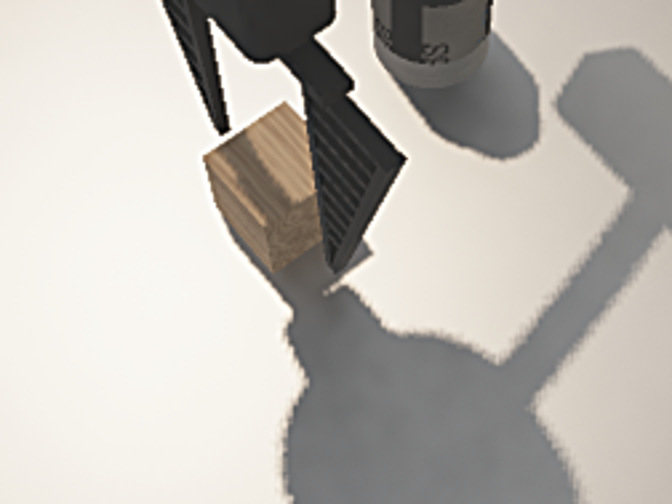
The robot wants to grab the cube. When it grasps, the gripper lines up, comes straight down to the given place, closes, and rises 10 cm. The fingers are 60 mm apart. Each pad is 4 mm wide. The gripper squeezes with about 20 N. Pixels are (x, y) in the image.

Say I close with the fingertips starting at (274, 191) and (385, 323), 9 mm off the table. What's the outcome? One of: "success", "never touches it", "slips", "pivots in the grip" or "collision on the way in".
collision on the way in
